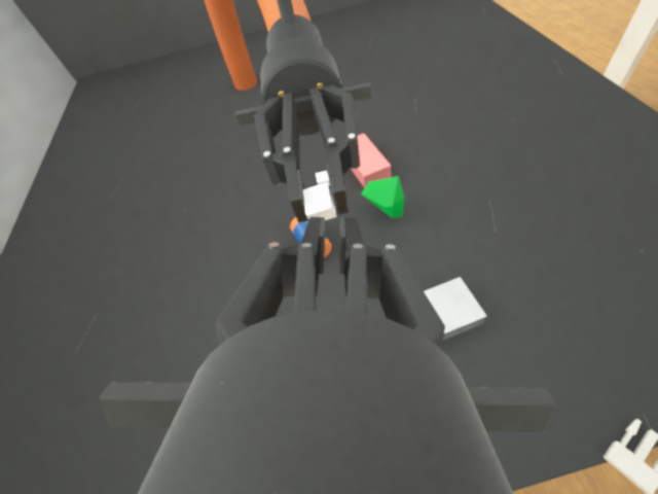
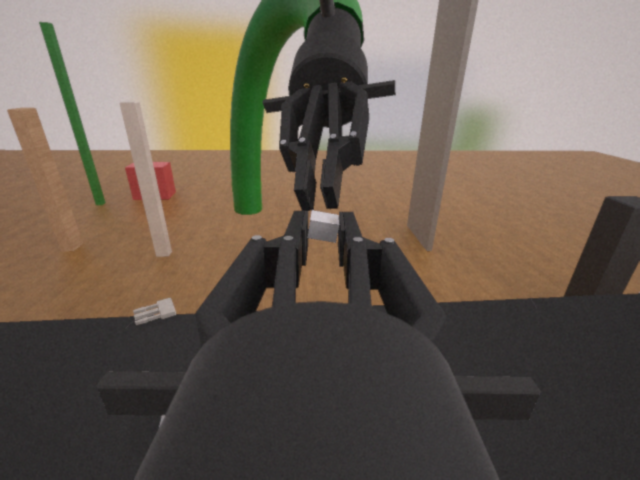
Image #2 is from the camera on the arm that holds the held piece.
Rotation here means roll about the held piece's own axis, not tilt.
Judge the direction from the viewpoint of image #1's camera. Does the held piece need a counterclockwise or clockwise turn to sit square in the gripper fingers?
clockwise
